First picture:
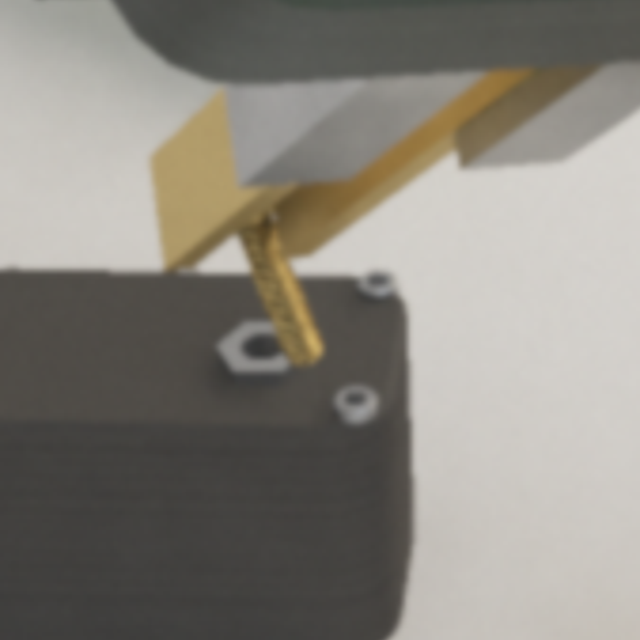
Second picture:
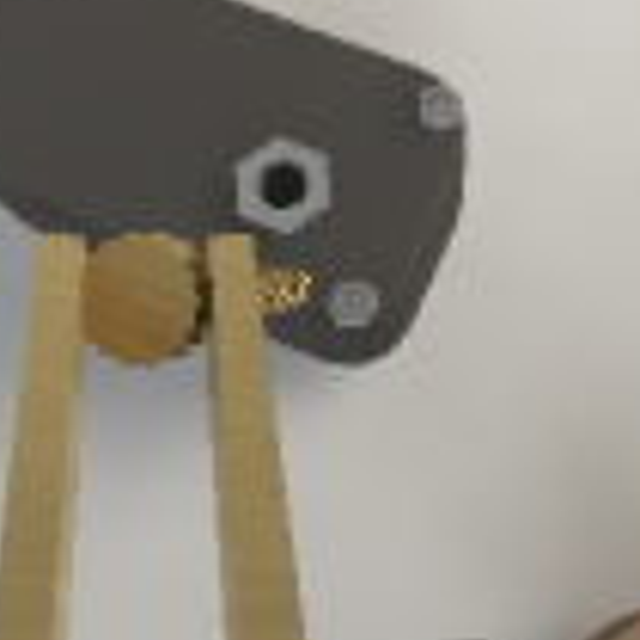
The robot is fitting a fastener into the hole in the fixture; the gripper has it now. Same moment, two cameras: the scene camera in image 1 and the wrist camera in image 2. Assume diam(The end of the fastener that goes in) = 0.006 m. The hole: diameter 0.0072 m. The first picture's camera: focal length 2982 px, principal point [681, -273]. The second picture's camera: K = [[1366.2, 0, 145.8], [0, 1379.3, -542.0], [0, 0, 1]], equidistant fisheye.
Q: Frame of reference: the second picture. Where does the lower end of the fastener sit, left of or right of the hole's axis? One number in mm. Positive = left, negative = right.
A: -1.2
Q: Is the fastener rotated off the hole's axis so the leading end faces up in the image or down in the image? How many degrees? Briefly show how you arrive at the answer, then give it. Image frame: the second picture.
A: Leading end at [288, 288]
30 mm back along its center line: [189, 296]
If it were straight, that would be at [262, 243]
The difference has a component of 45.9 px down in the image
At about 8.59 px/mm, that's 45.9 / 8.59 = 5.3 mm
Its back end leans asin(5.3 / 30) = 10° that way, so its leading end points up in the image
Answer: 10 degrees up
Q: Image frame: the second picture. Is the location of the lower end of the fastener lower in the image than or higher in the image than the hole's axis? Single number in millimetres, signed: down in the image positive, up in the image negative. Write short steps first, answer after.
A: Leading end at [288, 288], hole at [282, 185]
Gap along the axis ≈ 10.0 mm
Pushed straight in, it lands at [296, 299]
Its miss has a component of 115.6 px down in the image
Scale that way ≈ 6.83 px/mm
Offset = 115.6 / 6.83 = 16.9 mm
Answer: +16.9
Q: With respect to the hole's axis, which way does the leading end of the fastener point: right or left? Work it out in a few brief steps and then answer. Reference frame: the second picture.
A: Leading end at [288, 288]
30 mm back along its center line: [189, 296]
If it were straight, that would be at [262, 243]
The difference has a component of 75.8 px left
At about 9.1 px/mm, that's 75.8 / 9.1 = 8.3 mm
Its back end leans asin(8.3 / 30) = 16° that way, so its leading end points right
Answer: right
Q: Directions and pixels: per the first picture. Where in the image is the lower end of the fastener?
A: [304, 351]
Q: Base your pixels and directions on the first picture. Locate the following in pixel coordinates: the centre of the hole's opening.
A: [263, 346]
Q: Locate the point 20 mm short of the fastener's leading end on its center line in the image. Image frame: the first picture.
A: [271, 269]
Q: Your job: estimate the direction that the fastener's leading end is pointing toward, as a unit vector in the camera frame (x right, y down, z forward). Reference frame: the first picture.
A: [0.16, 0.74, 0.65]
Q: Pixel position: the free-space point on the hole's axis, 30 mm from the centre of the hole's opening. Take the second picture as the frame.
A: [257, 126]
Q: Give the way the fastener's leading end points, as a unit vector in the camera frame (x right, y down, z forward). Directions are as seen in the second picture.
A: [0.45, 0.49, 0.75]
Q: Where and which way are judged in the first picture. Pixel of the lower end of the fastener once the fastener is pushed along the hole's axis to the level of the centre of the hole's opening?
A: [307, 405]
